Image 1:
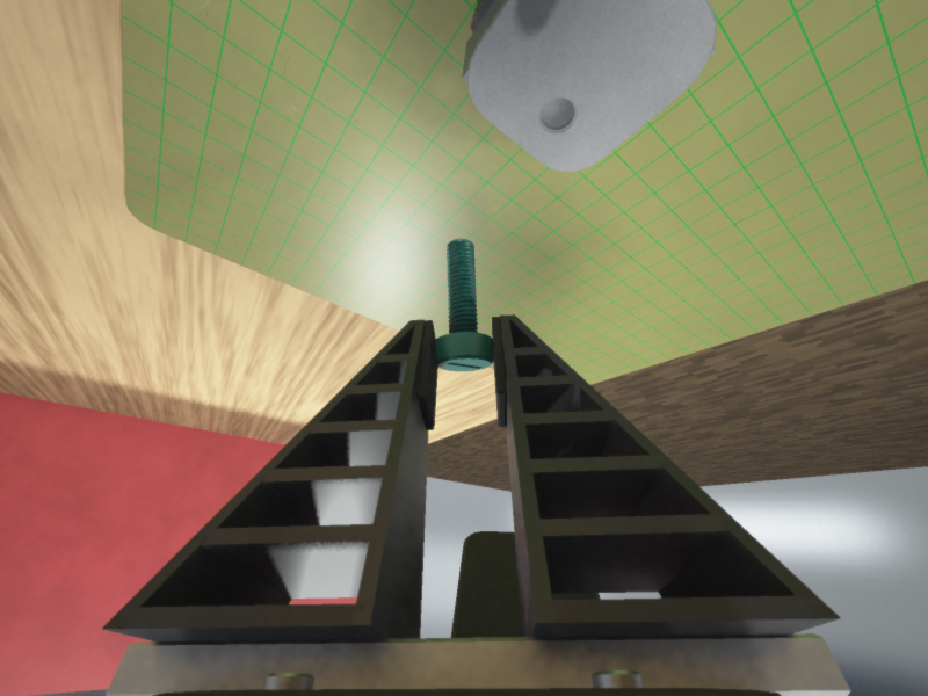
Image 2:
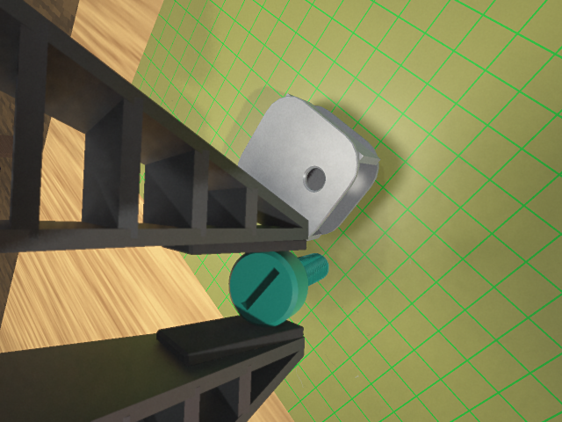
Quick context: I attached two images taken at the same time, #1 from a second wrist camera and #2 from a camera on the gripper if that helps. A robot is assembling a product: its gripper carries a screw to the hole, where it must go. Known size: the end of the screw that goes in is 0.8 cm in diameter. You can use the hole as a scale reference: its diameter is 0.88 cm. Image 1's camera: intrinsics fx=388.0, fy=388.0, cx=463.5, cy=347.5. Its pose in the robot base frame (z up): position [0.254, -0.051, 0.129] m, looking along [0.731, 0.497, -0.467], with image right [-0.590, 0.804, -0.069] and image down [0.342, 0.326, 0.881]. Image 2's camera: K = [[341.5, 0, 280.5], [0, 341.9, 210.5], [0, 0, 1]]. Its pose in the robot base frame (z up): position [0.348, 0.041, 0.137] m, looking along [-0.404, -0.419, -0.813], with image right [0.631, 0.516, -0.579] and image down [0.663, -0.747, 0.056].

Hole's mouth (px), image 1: [558, 116]
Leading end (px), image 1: [460, 245]
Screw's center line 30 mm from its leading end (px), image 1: [464, 346]
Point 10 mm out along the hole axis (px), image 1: [559, 139]
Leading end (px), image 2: [316, 266]
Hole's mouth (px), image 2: [313, 179]
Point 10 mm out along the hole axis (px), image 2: [300, 178]
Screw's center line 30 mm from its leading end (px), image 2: [271, 284]
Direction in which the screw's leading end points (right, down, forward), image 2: [0.40, 0.03, 0.91]
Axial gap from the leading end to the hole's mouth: 30.3 mm
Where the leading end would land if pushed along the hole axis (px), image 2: [357, 250]
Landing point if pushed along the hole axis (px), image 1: [467, 174]
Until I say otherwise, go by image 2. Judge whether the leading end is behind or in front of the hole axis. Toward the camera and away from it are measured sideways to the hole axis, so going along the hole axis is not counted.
In front
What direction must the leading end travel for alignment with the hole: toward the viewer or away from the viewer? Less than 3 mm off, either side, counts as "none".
Away
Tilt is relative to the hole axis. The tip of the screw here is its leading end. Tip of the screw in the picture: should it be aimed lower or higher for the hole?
higher
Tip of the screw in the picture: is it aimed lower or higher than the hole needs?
lower
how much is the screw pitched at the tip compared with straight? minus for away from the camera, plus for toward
-12.2°
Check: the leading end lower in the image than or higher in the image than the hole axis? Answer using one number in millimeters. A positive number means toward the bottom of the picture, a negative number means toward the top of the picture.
+28.5
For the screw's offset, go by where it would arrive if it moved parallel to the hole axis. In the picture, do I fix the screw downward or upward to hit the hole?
Fix it upward in the picture.
